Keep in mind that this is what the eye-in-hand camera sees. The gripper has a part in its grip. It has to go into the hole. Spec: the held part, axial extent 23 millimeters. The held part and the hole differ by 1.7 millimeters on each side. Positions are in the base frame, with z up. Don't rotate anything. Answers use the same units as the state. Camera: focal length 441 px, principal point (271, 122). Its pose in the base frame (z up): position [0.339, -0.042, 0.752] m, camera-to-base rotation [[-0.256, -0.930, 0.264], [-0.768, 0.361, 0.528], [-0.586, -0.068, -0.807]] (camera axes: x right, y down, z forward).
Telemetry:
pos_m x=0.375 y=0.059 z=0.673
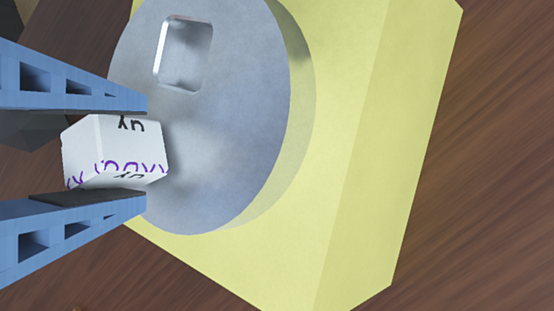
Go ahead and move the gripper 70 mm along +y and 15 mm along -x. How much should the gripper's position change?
x=-0.015 y=0.070 z=0.000

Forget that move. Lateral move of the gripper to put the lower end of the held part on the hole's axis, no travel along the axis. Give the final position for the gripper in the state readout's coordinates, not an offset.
x=0.400 y=0.038 z=0.673
